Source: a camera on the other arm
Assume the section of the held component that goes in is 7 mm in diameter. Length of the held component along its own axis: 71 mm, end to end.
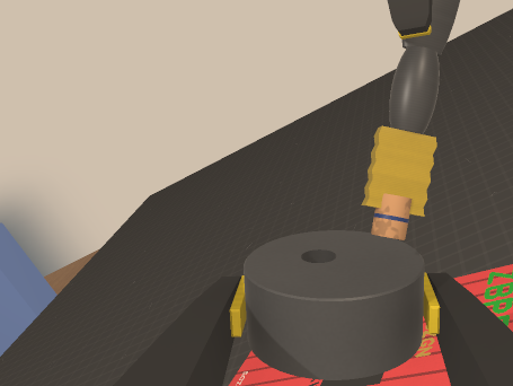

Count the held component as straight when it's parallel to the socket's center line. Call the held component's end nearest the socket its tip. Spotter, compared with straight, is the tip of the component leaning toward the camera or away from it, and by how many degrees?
Toward the camera, 19°
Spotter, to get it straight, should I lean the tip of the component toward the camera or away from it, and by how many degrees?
Away from the camera, 19°
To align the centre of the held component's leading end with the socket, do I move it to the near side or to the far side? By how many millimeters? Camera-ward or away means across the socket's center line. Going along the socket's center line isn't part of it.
far side, 10 mm
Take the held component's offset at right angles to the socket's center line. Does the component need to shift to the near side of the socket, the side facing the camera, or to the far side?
far
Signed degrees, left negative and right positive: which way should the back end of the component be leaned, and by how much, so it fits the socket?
-11°
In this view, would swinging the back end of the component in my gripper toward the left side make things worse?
No
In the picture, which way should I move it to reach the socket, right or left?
left
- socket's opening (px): [318, 256]
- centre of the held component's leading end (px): [387, 237]
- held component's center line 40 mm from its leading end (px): [423, 43]
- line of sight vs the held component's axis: 90°
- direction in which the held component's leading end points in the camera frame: [-0.18, 0.98, -0.03]
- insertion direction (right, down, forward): [0.02, 0.96, 0.29]
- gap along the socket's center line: 8 mm
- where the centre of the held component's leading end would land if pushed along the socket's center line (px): [387, 274]
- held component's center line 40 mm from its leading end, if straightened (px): [389, 32]
